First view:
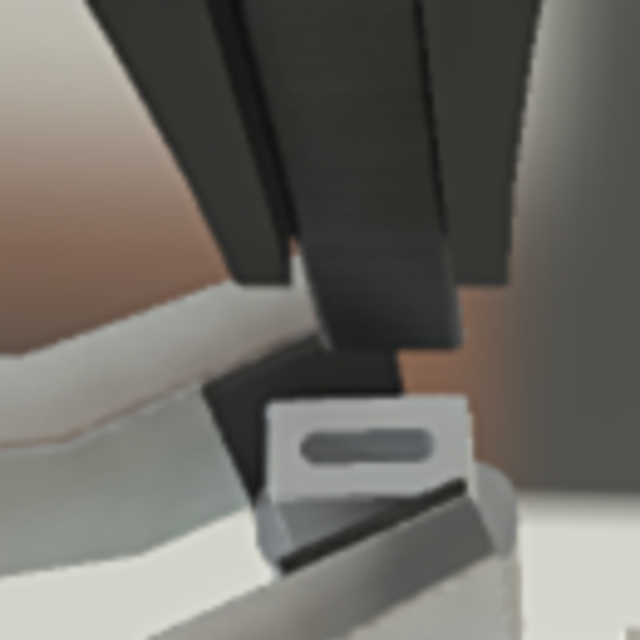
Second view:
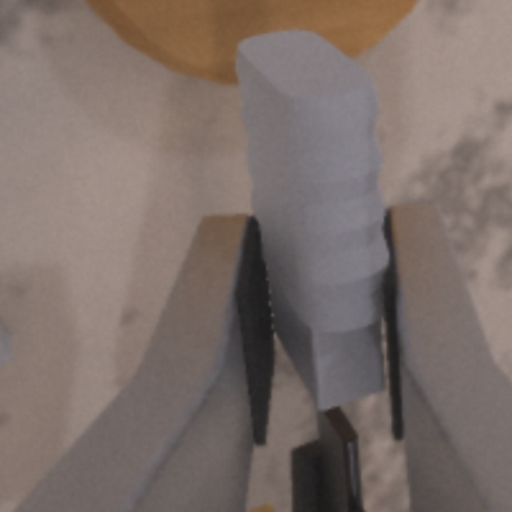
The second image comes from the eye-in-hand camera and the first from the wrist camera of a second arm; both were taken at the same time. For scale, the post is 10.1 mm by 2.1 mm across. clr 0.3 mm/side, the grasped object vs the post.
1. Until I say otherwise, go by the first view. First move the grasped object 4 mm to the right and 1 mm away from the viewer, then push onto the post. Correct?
Yes. It's already straight, so go ahead.

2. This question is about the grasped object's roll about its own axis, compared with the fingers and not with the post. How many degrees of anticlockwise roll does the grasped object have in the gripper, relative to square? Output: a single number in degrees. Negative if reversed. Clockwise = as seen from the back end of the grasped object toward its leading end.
+22.3

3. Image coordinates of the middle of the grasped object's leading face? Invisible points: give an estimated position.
(368, 446)

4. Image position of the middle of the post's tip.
(393, 337)

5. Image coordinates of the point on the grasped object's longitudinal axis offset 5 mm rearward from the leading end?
(376, 480)

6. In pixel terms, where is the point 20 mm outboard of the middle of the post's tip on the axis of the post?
(420, 485)

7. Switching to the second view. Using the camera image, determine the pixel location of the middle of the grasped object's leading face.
(326, 359)

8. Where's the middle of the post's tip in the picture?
(335, 414)

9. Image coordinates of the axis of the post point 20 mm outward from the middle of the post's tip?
(323, 272)

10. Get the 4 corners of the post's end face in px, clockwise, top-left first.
(312, 392), (327, 387), (360, 438), (344, 444)

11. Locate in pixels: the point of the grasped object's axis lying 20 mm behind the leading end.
(313, 203)

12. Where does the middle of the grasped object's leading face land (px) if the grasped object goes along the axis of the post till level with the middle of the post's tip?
(333, 436)

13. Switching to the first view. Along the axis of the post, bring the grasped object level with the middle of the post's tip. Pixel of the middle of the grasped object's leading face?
(346, 360)

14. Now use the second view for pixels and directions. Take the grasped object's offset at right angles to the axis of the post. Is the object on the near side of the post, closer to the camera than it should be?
Yes

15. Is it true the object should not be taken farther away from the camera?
No
